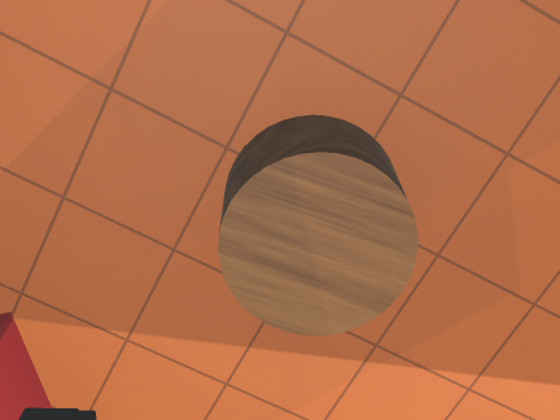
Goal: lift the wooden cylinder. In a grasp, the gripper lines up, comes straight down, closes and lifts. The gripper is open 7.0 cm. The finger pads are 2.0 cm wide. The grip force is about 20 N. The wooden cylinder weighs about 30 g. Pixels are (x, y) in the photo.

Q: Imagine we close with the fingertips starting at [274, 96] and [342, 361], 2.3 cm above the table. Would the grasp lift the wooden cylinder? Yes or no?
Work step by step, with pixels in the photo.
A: Way in: clear.
The fingers overlap it by 0.8 cm from their tips.
Width at the pads: 4.4 cm
Once gripped, the pads press on it head-on.
Weight: about 30 g
Center of mass: [314, 223], 0.1 cm horizontally from the middle of where it's gripped
The pads can hold that.
Answer: Yes
